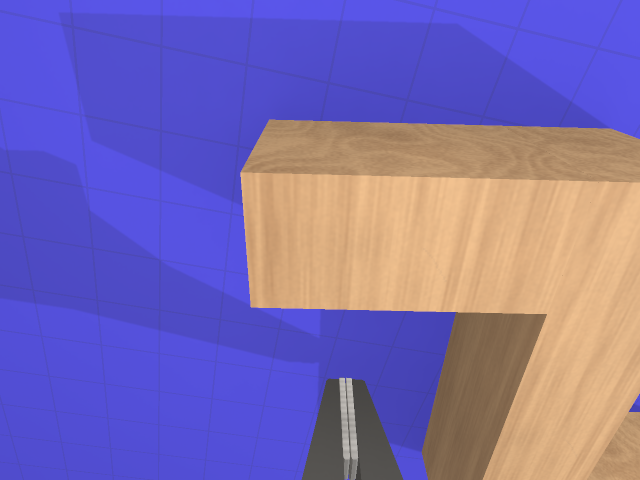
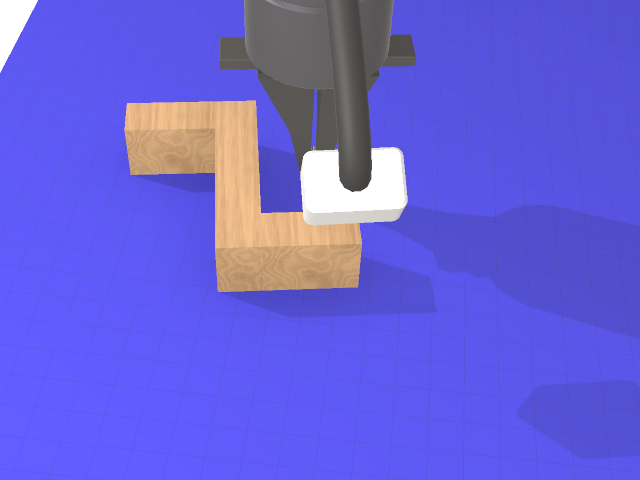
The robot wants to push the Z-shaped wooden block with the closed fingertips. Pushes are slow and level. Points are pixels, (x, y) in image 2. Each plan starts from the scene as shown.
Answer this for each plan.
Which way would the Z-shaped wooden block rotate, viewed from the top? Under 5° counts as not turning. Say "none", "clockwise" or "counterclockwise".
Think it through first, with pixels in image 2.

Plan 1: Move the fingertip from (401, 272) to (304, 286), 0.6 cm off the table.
Center of mass: (237, 191)
Looking along the push, its line passes 6.4 cm left of the center of mass.
Pushing on the left turns it clockwise.
Answer: clockwise

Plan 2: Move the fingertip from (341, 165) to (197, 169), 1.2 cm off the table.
Center of mass: (237, 191)
Looking along the push, its line passes 2.4 cm right of the center of mass.
Pushing on the right turns it counterclockwise.
Answer: counterclockwise
